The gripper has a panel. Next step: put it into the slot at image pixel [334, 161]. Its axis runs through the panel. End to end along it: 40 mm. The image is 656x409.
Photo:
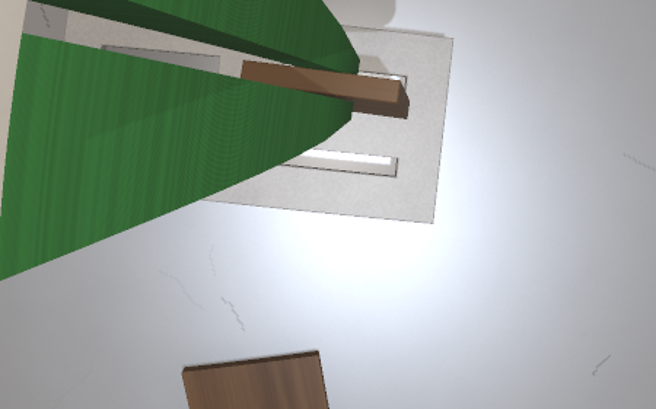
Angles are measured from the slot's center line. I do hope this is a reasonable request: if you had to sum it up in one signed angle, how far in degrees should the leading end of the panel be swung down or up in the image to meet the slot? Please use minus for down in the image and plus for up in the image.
+5°

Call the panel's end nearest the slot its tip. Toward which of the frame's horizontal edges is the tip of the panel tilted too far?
Toward the bottom edge

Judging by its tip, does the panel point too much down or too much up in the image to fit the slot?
down

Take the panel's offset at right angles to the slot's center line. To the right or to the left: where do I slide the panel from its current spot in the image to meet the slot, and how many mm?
To the left, 2.5 mm

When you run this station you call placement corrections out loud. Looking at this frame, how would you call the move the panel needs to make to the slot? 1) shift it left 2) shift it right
1

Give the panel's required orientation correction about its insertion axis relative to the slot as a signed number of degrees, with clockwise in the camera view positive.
-2°

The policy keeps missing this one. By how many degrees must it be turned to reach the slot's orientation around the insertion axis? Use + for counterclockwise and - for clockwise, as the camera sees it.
2°

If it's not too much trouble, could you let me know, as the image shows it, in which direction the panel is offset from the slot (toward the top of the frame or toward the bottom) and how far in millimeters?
Toward the top of the frame, 15.4 mm

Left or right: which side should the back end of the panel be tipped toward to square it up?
Right
